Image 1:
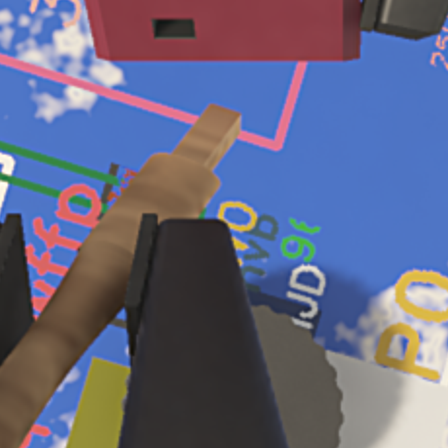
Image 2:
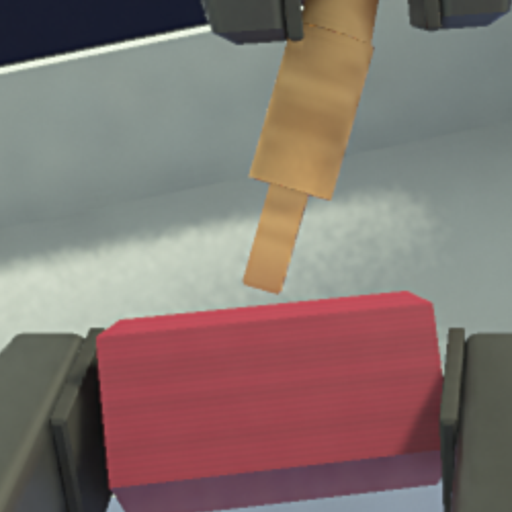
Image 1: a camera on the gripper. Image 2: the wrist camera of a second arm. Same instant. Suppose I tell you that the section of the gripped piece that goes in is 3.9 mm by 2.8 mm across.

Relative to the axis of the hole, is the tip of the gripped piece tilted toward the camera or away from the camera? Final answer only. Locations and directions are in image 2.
Away
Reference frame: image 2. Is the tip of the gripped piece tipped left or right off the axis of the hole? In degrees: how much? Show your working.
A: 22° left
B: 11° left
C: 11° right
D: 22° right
Tip at (261, 289)
20 mm back along its center line: (314, 102)
If it were straight, that would be at (240, 108)
The difference has a component of 73.9 px right
At about 9.72 px/mm, that's 73.9 / 9.72 = 7.6 mm
Its tail end leans asin(7.6 / 20) = 22° that way, so its tip points left
Answer: A
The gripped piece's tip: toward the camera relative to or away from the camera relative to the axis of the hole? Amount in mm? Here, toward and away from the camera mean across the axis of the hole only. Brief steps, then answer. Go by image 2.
Image 2: tip at (261, 289), hole at (323, 322)
Image 1: tip at (226, 116), hole at (173, 28)
Let g be the gap along the axis, d the offset away from image 2's camera, and s the offset to the right in image 2
s ≈ -5.8 mm
In image 2 it looks 4.1 mm out along the axis: 0.96 g - 0.27 d = 4.1
In image 1 it looks 9.3 mm out along the axis: 0.78 g + 0.62 d + 0.07 s = 9.3
Solving: g = 6.4 mm, d = 7.6 mm
Answer: 7.6 mm away
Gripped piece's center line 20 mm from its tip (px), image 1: (146, 222)
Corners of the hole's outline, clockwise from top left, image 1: (152, 19), (192, 19), (195, 38), (155, 38)
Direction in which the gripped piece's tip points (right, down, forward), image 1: [0.38, -0.64, 0.67]
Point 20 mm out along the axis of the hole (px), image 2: (300, 132)
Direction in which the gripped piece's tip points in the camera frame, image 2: [-0.28, 0.96, 0.02]
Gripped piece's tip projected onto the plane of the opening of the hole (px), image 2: (267, 348)
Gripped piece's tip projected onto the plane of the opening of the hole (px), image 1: (228, 71)
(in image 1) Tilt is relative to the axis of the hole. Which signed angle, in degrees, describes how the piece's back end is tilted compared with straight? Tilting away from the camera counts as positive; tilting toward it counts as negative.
-15°
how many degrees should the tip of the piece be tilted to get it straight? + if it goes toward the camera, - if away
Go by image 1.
+15°
